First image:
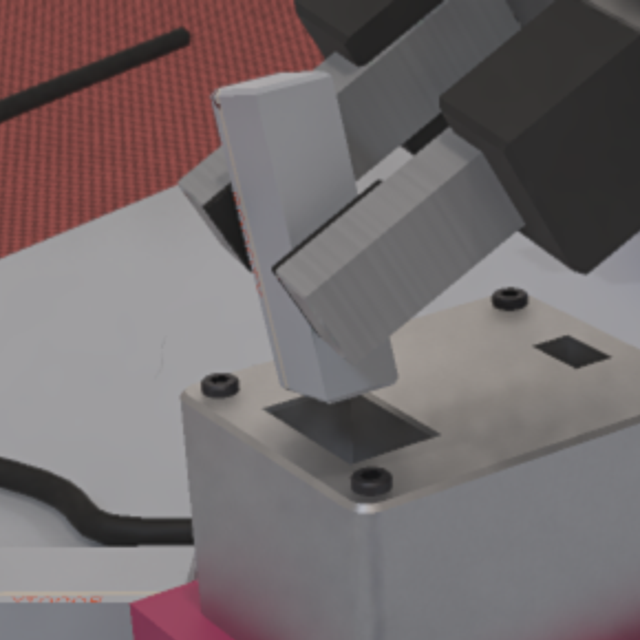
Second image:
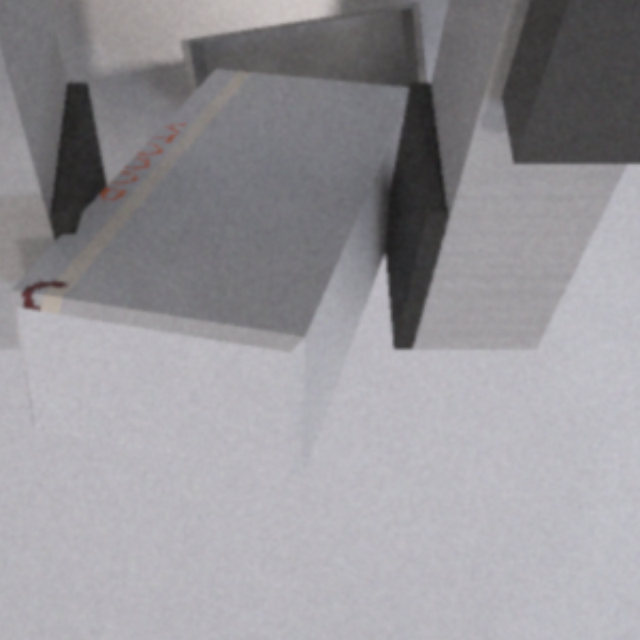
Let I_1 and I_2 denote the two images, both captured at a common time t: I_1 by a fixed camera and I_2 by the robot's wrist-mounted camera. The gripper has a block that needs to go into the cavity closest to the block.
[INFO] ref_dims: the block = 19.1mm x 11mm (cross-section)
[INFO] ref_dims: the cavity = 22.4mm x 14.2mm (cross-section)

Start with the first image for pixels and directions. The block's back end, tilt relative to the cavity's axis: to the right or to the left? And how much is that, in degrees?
10° left
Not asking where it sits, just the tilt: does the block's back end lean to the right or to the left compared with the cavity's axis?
left
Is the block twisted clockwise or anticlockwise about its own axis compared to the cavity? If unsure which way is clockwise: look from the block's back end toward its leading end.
clockwise
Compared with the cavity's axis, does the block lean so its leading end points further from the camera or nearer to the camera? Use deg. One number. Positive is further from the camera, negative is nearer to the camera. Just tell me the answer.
-13
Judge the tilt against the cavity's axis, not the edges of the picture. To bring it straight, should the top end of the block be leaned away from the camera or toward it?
Lean it 13 degrees toward the camera.
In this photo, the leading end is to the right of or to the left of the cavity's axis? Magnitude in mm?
1.3 mm left
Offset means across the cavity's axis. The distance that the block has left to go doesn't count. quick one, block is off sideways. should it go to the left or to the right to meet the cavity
to the right
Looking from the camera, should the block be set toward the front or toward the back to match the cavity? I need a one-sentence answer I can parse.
It should be set toward the back.
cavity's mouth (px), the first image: [350, 421]
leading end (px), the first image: [339, 387]
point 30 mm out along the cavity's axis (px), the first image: [339, 219]
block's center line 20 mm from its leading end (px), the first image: [307, 247]
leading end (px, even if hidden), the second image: [313, 129]
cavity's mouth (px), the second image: [309, 97]
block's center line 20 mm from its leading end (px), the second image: [255, 224]
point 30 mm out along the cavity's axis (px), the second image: [322, 216]
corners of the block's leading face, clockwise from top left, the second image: [225, 74], [407, 92], [400, 184], [227, 163]
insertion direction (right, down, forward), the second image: [0.02, -0.45, 0.89]
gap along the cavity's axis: 5.7 mm
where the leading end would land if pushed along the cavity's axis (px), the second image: [311, 111]
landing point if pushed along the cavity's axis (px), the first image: [341, 424]
